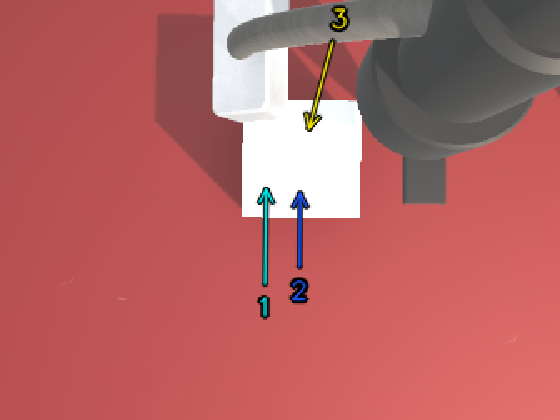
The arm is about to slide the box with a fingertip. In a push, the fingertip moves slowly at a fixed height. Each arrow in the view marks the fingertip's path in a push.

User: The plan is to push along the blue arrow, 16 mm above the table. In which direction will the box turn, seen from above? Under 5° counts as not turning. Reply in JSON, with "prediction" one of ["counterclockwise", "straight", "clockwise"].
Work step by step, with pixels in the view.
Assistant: The push goes from (299, 266) to (300, 193).
In the view, it goes mostly up.
The center of mass is at (300, 162).
The push's line passes through the center of mass.
Pushing up, through the center of mass, slides it with almost no turn.
Answer: {"prediction": "straight"}
